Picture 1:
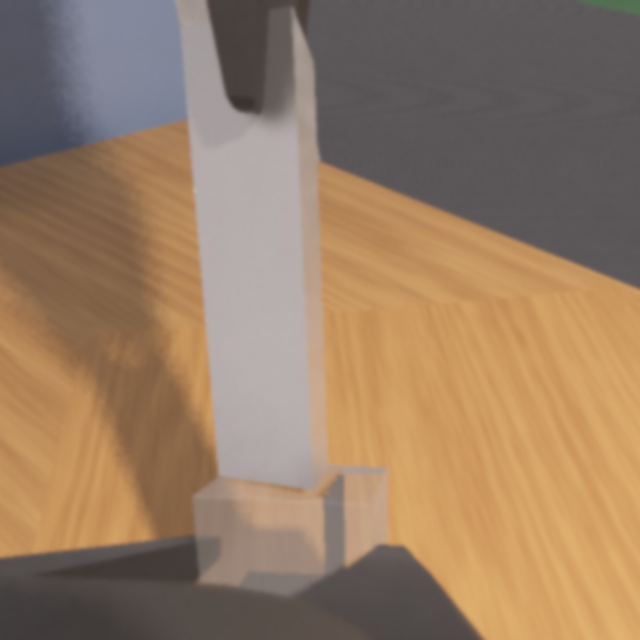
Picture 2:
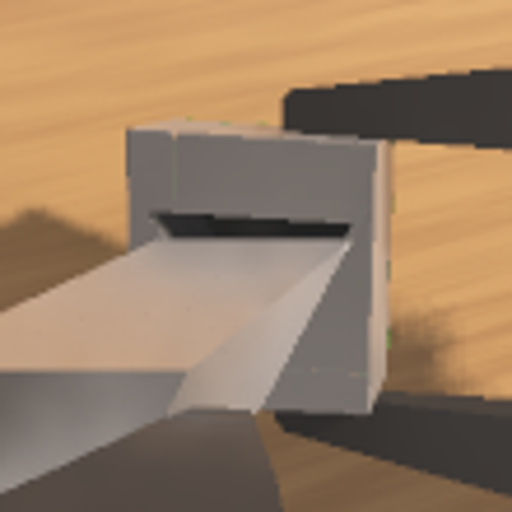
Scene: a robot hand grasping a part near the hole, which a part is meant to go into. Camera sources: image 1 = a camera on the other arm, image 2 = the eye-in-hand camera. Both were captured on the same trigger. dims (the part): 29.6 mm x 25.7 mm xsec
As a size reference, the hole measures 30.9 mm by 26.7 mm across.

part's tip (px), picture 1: (287, 477)
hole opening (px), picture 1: (299, 479)
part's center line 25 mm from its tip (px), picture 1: (282, 377)
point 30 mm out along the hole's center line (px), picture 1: (295, 360)
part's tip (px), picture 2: (257, 296)
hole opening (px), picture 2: (249, 276)
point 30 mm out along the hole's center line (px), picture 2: (214, 305)
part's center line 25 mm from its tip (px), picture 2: (218, 325)
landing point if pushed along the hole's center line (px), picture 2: (258, 295)
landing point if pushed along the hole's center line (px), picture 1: (287, 480)
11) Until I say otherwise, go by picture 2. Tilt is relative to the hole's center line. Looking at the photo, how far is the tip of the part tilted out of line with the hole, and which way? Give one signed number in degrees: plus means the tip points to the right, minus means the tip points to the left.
4°
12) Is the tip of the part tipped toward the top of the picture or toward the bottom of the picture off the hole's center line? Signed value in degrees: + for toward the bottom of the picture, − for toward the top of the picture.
-1
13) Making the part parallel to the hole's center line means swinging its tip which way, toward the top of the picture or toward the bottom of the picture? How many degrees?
1 degree down
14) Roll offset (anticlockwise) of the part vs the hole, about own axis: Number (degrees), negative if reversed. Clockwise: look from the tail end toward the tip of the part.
4
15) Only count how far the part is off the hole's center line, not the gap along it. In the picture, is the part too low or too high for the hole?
It's too low in the picture.
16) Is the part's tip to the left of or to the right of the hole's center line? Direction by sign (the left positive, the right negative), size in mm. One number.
-1.2
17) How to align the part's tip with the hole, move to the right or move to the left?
left
